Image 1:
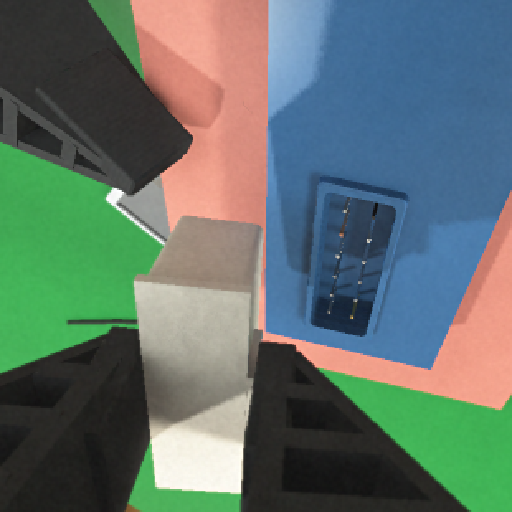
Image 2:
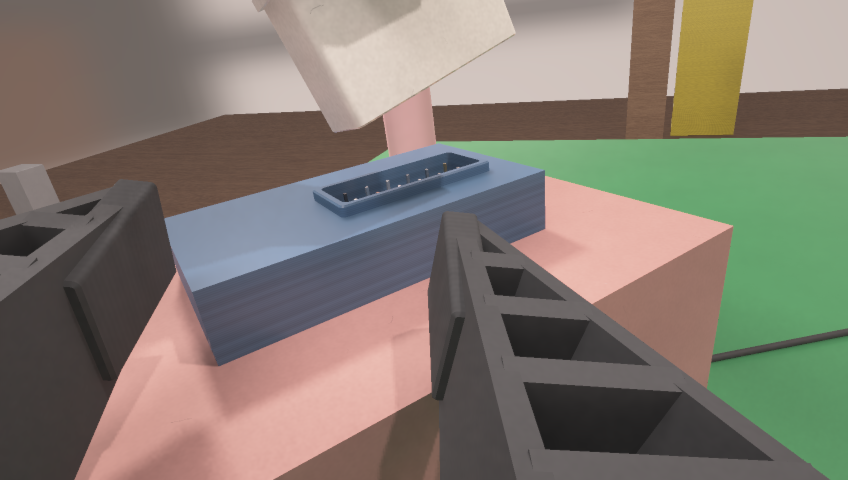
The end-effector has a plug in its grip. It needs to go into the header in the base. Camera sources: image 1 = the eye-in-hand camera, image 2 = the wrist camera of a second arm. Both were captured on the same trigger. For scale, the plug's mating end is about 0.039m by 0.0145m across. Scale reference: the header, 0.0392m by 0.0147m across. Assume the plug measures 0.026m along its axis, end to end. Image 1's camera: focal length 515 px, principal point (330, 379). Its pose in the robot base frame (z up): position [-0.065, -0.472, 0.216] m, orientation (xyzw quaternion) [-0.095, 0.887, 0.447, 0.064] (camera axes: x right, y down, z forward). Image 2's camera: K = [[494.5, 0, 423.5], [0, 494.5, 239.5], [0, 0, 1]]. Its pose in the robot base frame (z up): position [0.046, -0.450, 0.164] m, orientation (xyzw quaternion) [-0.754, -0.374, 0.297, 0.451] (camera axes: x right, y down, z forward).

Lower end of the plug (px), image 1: (221, 316)
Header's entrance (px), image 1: (347, 274)
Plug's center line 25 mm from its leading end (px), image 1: (197, 400)
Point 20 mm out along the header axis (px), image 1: (329, 339)
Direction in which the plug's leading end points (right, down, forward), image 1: [-0.02, -0.62, 0.79]
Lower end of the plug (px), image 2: (425, 82)
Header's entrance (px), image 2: (402, 174)
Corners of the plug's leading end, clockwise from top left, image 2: (331, 133), (475, 47), (519, 32), (360, 129)
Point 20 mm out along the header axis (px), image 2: (391, 93)
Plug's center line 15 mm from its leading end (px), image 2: (390, 6)
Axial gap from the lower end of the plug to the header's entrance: 23.9 mm
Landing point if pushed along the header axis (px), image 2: (438, 198)
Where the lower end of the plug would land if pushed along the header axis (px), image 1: (256, 240)

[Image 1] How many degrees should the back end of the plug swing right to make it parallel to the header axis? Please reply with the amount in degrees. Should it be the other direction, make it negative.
-7

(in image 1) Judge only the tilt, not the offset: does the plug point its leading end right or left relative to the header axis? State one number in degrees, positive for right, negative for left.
-7

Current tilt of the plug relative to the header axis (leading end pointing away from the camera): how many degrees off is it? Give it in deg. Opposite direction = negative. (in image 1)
18

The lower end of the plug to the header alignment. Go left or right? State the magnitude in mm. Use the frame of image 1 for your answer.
Right, 21.6 mm
